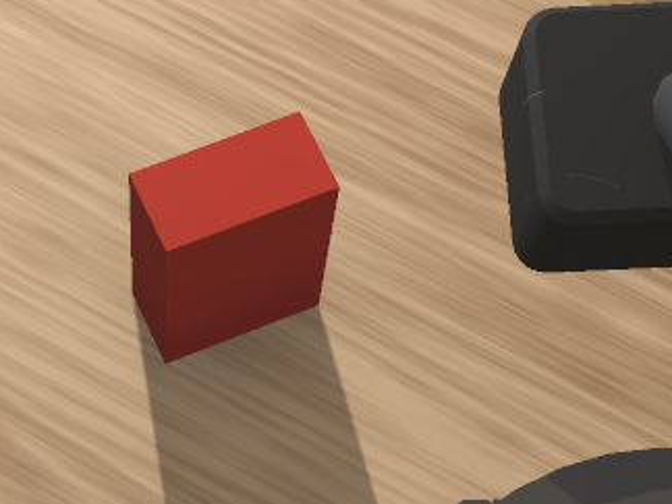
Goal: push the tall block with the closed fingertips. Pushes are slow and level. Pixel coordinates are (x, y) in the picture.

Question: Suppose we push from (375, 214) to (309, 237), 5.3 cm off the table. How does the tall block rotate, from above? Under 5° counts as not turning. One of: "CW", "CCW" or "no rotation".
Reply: CW
